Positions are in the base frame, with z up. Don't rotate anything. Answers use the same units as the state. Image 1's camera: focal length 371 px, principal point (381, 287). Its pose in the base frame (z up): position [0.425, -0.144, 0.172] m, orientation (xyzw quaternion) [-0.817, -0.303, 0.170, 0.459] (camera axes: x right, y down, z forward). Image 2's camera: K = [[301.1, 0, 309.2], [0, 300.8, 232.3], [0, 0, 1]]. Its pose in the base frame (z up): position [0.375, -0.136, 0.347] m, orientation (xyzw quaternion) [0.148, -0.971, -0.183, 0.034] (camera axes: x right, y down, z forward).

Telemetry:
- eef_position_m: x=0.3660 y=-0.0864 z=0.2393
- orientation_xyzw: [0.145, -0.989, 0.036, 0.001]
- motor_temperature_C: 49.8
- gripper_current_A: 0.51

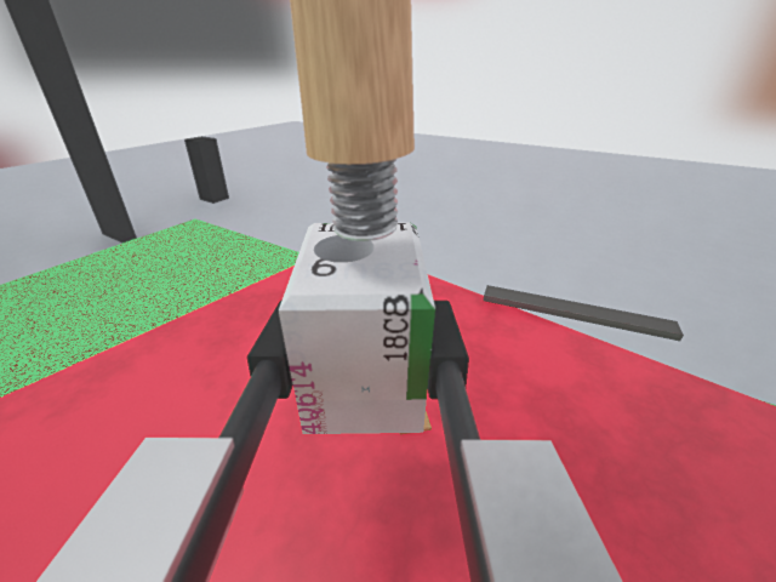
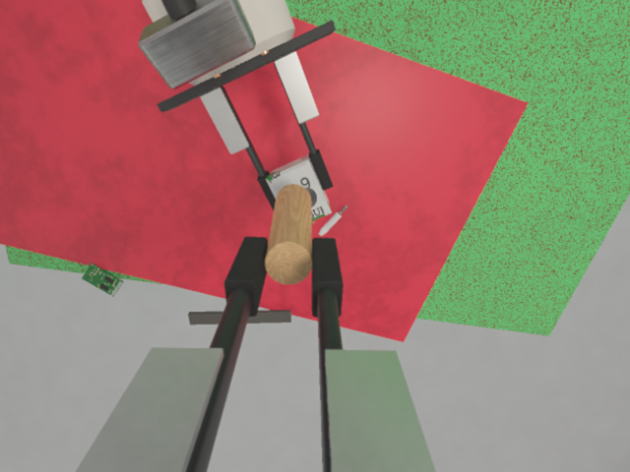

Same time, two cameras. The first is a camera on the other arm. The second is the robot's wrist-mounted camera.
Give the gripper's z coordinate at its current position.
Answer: 0.2393 m

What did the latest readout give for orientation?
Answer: [0.145, -0.989, 0.036, 0.001]

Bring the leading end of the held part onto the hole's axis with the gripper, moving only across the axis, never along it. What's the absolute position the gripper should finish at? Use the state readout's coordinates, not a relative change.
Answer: x=0.3567 y=-0.0854 z=0.2395
